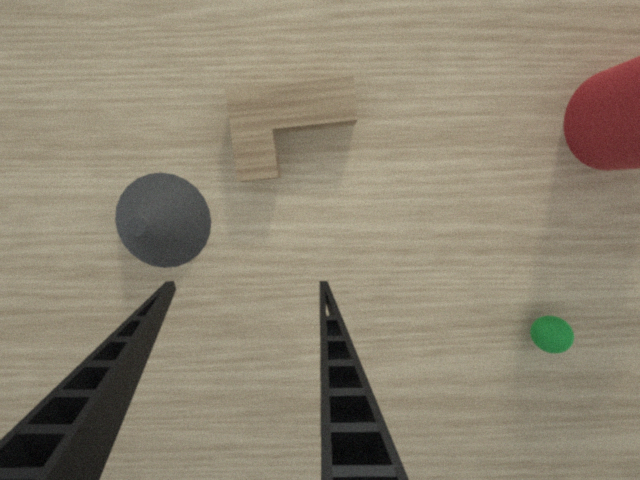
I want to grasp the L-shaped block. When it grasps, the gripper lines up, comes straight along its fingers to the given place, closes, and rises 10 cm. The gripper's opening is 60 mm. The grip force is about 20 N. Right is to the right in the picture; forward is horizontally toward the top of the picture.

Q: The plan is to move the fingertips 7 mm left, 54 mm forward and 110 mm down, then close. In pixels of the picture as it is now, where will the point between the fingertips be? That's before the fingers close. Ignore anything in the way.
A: [264, 168]

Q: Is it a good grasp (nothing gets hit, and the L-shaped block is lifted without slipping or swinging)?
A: Yes.
